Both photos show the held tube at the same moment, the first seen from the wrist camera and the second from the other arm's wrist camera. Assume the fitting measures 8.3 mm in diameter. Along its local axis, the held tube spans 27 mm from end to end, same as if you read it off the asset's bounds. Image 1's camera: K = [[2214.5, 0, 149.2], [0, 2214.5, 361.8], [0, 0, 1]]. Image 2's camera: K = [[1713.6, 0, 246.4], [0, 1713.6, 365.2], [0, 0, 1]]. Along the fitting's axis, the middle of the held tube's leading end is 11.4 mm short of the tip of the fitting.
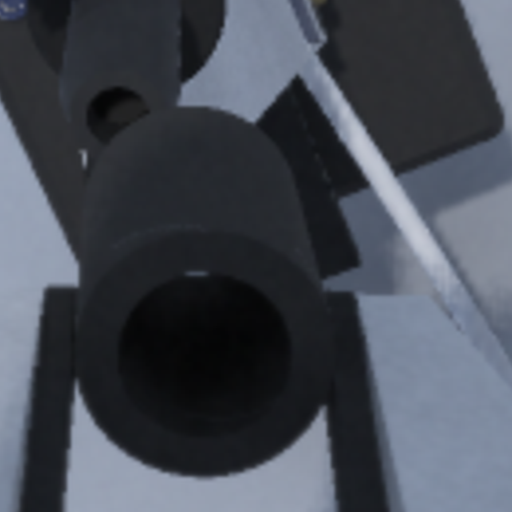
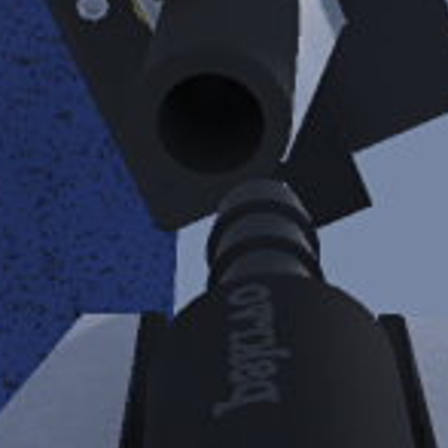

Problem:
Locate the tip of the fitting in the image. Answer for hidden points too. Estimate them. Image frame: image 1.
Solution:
(117, 117)

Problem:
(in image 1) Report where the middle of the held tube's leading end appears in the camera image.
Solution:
(190, 208)

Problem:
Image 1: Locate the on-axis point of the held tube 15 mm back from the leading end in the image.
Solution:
(197, 283)

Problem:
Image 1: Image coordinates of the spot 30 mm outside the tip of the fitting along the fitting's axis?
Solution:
(104, 296)

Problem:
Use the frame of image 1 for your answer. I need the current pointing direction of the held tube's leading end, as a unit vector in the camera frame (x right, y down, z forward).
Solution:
[-0.01, -0.34, 0.94]

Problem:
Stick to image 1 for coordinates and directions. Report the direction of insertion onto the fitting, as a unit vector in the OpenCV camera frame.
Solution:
[0.01, -0.42, 0.91]

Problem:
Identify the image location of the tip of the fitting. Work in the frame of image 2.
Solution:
(260, 219)

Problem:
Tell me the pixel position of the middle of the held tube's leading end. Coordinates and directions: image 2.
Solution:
(210, 124)

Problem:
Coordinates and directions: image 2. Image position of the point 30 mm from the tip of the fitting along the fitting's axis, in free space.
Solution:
(251, 94)

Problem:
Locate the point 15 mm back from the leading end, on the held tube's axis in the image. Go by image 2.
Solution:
(222, 60)

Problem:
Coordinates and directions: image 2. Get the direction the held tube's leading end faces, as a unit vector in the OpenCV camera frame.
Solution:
[-0.05, 0.50, -0.87]

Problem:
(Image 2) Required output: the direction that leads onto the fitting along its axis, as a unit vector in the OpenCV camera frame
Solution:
[0.02, 0.45, -0.89]

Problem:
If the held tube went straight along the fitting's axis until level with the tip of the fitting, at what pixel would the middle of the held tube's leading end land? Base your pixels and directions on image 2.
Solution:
(211, 175)

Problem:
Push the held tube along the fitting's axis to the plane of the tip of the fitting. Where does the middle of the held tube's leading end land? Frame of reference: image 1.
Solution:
(189, 147)

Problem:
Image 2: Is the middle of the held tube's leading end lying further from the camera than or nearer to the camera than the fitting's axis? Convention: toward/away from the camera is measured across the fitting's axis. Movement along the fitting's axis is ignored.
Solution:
Nearer

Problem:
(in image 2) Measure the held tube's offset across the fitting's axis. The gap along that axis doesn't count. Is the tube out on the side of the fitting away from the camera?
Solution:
No

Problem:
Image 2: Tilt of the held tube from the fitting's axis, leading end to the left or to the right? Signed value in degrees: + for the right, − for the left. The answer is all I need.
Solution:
-4

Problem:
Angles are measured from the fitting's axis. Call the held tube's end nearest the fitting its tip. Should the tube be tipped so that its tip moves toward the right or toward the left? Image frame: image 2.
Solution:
Its tip should move toward the right.

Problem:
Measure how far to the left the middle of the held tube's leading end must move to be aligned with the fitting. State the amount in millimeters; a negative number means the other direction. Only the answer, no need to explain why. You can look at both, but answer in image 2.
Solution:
-3.6

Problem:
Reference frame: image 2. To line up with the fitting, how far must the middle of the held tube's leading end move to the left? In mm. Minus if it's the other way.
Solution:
-3.6

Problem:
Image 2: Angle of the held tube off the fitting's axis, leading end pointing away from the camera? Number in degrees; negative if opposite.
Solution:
3

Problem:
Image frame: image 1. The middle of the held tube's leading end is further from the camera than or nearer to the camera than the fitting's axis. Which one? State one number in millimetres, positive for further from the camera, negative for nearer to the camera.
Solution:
1.9

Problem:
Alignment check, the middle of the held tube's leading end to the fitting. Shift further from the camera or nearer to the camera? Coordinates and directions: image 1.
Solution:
Nearer
